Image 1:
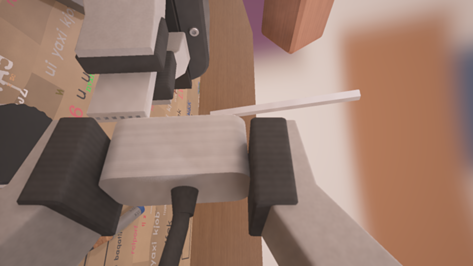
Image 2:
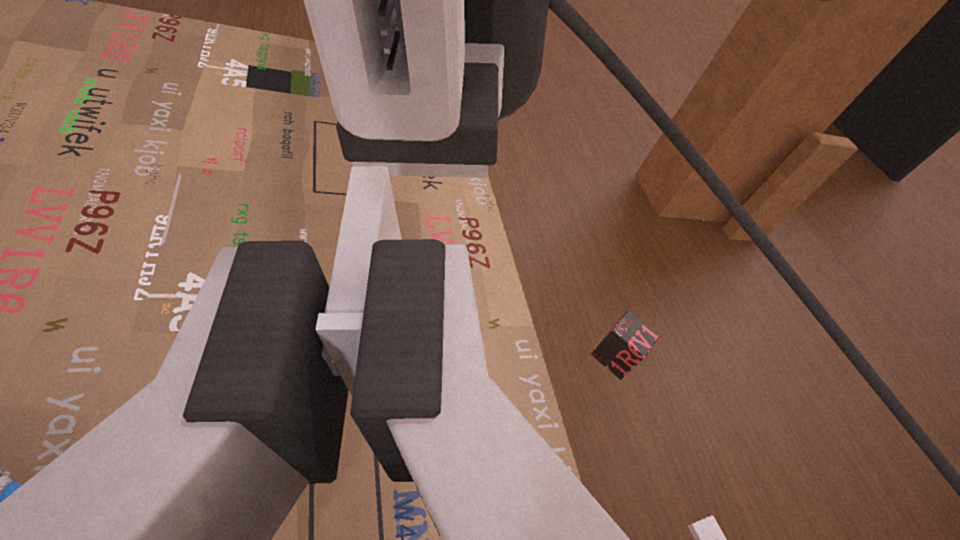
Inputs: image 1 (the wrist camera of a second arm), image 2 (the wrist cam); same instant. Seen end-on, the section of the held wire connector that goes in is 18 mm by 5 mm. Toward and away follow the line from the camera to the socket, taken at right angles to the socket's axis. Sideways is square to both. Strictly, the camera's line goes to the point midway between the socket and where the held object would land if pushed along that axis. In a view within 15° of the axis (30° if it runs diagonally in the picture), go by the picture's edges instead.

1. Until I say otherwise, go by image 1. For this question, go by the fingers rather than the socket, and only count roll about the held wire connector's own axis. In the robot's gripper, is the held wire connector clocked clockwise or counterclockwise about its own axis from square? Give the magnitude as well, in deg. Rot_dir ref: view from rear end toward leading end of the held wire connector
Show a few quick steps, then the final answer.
Across its leading end, its midline runs from (89, 119) to (146, 116)
Square in the fingers, that would run from (89, 119) to (146, 116)
So it's rolled about 0°
Answer: 0°
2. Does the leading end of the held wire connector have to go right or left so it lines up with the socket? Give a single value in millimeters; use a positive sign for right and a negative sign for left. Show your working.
Leading end at (118, 117), socket at (188, 133)
Gap along the axis ≈ 9.0 mm
Pushed straight in, it lands at (111, 141)
Its miss has a component of 74.6 px left
Scale that way ≈ 3.6 px/mm
Offset = 74.6 / 3.6 = 20.7 mm
Answer: 20.7
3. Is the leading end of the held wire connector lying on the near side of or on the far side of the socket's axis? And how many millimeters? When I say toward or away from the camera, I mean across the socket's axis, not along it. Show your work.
Image 1: leading end at (118, 117), socket at (188, 133)
Image 2: leading end at (379, 208), socket at (380, 29)
Let g be the gap along the axis, d the offset away from image 1's camera, and s the offset to the right in image 1
s ≈ -20.7 mm
In image 1 it looks 3.4 mm out along the axis: 0.82 g - 0.56 d - 0.1 s = 3.4
In image 2 it looks 23.8 mm out along the axis: 0.52 g + 0.59 d - 0.62 s = 23.8
Solving: g = 8.9 mm, d = 10.7 mm
Answer: 10.7 mm to the far side
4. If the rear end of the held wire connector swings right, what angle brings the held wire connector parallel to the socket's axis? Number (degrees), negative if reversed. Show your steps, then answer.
Leading end at (118, 117)
10 mm back along its center line: (124, 93)
If it were straight, that would be at (124, 94)
The difference has a component of 0.6 px left
At about 3.24 px/mm, that's 0.6 / 3.24 = 0.2 mm
Its rear end leans asin(0.2 / 10) = 1° that way, so its leading end points right
Answer: 1
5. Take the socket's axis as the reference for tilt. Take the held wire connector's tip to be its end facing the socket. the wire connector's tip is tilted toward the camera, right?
no
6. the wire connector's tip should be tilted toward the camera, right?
yes
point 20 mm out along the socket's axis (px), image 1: (192, 84)
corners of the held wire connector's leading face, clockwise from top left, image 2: (351, 164), (387, 164), (403, 245), (373, 245)
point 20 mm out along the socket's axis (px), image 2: (352, 136)
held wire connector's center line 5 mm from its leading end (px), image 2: (376, 234)
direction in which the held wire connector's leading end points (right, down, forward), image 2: [-0.02, -0.82, 0.57]
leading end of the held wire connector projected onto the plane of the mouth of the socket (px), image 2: (387, 167)
